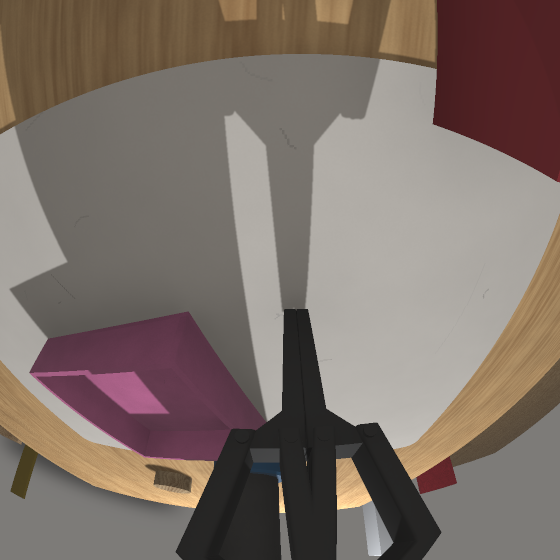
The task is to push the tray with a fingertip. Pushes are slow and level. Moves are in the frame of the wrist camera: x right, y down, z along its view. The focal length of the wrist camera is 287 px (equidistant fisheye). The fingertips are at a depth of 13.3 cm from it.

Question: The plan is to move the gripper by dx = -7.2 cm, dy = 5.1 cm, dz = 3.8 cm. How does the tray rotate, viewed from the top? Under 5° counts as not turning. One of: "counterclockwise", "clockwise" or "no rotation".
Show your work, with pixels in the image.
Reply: The push goes from [295, 322] to [180, 388].
In the image, it goes mostly left.
The center of mass is at [158, 402]. Projected to the push's height, it's at [159, 398].
The push's line passes through the center of mass.
Pushing left, through the center of mass, slides it with almost no turn.
Answer: no rotation

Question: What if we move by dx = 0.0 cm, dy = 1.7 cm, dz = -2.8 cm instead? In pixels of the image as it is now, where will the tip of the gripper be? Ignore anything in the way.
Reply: [298, 377]
